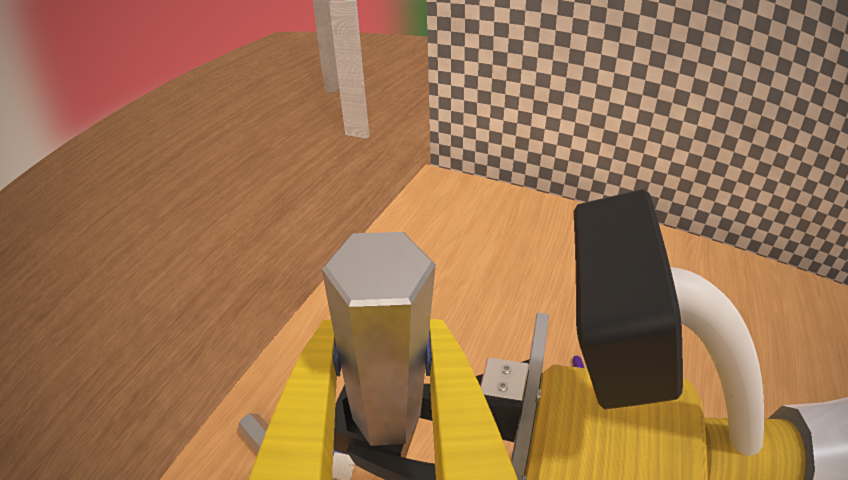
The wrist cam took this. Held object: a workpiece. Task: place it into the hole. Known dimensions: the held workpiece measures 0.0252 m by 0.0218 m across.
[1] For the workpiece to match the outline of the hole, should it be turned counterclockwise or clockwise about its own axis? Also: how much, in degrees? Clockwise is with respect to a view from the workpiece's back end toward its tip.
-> 22 deg clockwise
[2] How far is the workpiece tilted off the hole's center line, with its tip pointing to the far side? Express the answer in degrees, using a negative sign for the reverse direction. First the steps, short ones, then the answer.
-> If it were straight, the workpiece would be seen about 23° from end-on
It's seen about 23° from end-on
Its back end leans 23 - 23 = 0°
=> 0
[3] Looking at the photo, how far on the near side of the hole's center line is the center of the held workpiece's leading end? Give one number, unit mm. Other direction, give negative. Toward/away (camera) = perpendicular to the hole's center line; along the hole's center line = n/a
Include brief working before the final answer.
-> Tip at (386, 418), hole at (374, 410)
Gap along the axis ≈ 0.2 mm
Pushed straight in, it lands at (386, 419)
Its miss has a component of 9.4 px to the near side
Scale that way ≈ 2.37 px/mm
Offset = 9.4 / 2.37 = 4.0 mm
=> +4.0
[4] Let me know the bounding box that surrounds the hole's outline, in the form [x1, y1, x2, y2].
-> [342, 382, 406, 440]
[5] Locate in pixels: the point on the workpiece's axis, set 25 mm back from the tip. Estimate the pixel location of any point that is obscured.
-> (384, 389)
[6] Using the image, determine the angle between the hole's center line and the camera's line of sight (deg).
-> 25
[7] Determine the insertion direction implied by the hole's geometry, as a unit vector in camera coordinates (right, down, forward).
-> [-0.04, 0.73, 0.68]
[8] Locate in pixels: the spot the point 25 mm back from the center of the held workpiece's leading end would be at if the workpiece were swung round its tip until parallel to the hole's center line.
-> (384, 388)
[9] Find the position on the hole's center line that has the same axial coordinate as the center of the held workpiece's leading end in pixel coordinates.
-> (373, 410)
